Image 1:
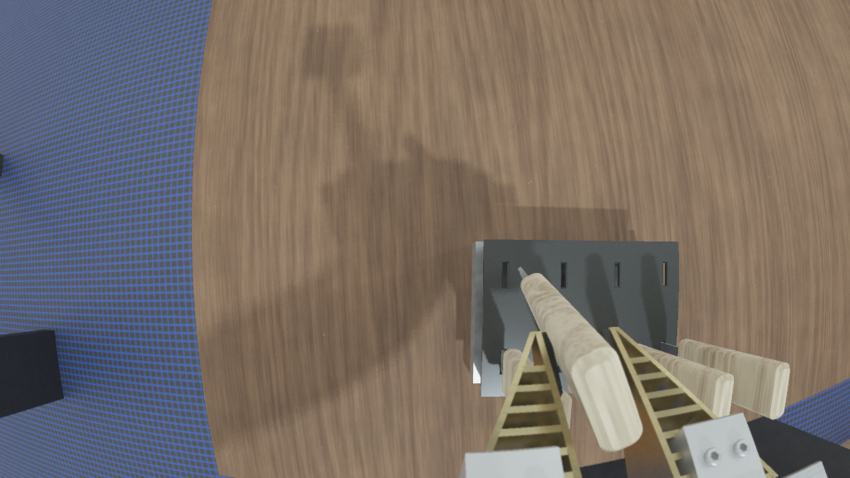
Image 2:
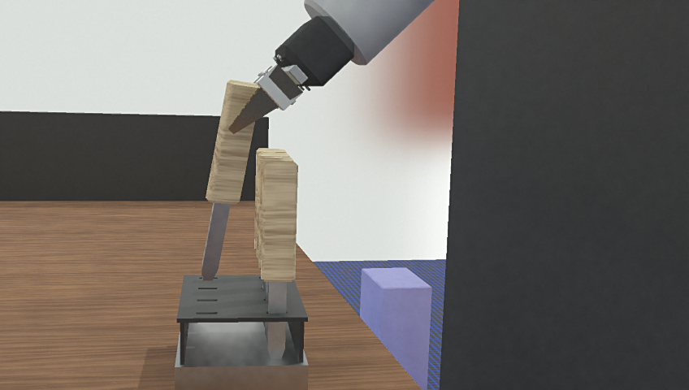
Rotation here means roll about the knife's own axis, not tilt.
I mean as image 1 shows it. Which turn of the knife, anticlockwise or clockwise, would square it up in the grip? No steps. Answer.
Clockwise
